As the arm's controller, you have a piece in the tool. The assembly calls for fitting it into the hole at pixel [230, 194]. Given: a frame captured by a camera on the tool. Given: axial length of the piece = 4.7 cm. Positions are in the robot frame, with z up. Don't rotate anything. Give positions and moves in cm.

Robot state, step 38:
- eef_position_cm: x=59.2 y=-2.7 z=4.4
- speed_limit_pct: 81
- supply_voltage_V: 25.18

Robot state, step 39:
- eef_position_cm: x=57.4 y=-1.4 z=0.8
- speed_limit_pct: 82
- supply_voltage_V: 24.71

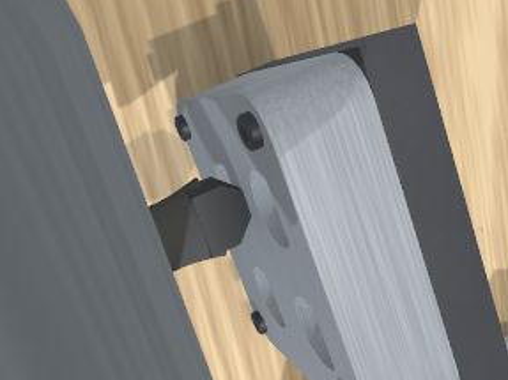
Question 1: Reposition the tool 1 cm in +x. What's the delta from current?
x=1.0 y=0.0 z=0.0
